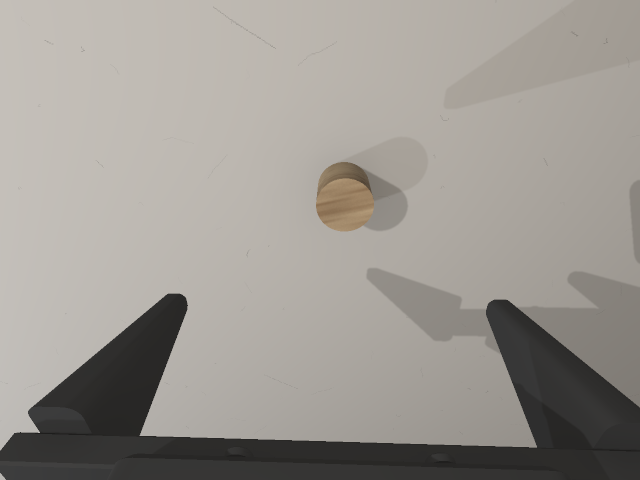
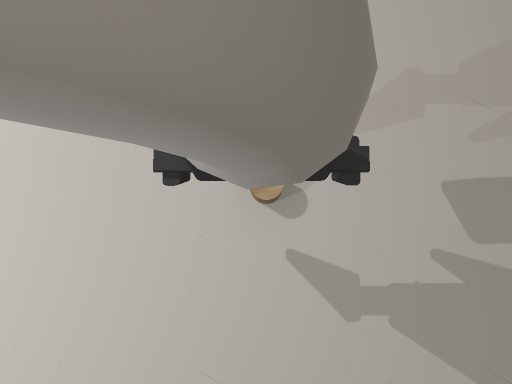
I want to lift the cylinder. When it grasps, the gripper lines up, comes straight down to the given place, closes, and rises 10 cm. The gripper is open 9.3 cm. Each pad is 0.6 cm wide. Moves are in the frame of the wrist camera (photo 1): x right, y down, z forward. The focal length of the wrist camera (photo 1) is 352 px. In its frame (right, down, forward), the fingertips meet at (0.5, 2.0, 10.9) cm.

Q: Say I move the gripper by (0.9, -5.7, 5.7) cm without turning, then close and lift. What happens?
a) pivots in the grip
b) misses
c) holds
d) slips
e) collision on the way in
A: d

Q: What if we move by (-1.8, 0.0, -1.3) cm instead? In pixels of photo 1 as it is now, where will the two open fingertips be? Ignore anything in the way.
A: (105, 309) and (442, 316)

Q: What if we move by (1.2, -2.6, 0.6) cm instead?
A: (228, 220) and (514, 224)
